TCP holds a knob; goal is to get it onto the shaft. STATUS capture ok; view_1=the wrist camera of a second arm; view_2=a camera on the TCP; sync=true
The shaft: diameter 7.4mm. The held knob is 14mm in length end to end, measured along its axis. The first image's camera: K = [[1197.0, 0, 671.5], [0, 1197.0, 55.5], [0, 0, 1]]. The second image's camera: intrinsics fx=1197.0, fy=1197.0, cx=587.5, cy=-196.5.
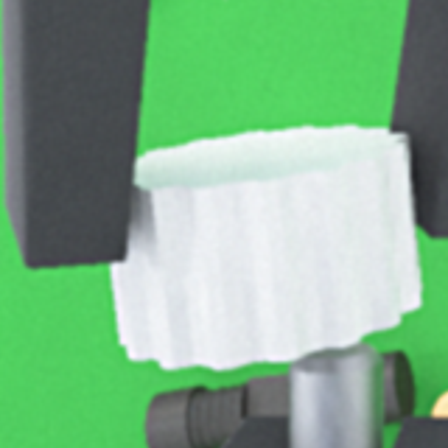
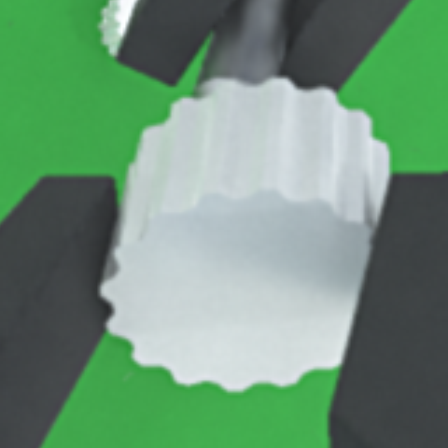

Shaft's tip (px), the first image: (336, 349)
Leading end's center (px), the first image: (277, 314)
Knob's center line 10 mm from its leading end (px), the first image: (264, 198)
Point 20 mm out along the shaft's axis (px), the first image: (334, 104)
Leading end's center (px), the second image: (262, 177)
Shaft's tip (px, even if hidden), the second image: (227, 114)
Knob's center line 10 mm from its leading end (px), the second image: (254, 260)
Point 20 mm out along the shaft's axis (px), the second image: (176, 295)
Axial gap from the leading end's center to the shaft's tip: 2.1 mm
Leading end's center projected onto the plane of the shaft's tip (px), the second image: (266, 161)
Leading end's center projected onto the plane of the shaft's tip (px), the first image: (277, 338)
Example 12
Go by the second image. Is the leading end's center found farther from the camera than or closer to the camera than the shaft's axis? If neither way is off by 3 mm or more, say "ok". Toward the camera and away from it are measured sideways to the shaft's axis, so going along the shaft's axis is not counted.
Farther
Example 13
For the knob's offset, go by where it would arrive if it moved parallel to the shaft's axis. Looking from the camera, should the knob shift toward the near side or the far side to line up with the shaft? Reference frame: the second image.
Near side
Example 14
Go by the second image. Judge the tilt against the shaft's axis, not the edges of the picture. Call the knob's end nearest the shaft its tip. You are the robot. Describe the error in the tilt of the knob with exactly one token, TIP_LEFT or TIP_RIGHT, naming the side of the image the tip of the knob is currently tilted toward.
TIP_LEFT
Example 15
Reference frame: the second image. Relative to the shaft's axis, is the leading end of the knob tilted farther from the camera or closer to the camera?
Farther
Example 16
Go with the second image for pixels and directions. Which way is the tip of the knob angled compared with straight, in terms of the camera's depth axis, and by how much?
Away from the camera, 4°
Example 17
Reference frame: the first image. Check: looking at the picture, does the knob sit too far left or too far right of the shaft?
Too far left
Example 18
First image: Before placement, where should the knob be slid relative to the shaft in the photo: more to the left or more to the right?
It should be slid more to the right.
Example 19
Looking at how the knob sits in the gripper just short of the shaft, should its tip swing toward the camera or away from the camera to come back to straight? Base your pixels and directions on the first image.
Its tip should swing 4° toward the camera.
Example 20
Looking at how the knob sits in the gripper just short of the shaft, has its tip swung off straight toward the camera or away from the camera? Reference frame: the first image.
Its tip has swung 4° away from the camera.
